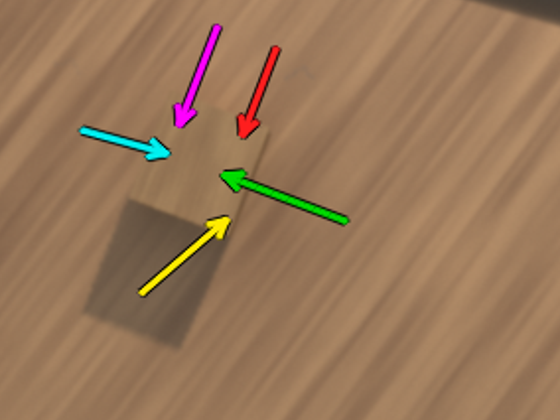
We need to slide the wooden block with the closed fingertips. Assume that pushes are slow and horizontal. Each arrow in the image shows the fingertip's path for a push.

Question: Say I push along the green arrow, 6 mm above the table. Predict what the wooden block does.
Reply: It slides along with almost no turn.
